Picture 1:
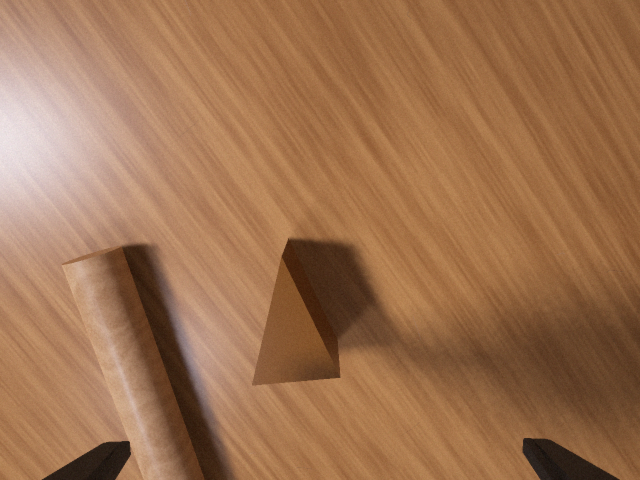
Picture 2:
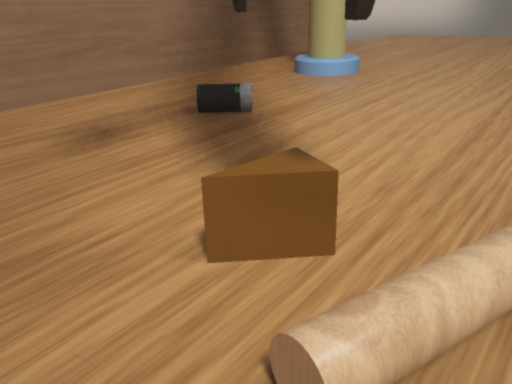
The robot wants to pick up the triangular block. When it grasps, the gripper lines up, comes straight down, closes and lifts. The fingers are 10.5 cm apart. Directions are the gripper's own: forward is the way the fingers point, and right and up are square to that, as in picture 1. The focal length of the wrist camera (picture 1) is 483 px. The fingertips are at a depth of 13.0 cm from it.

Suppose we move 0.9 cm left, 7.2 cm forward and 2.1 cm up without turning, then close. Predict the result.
It's held firmly, and lifts cleanly.
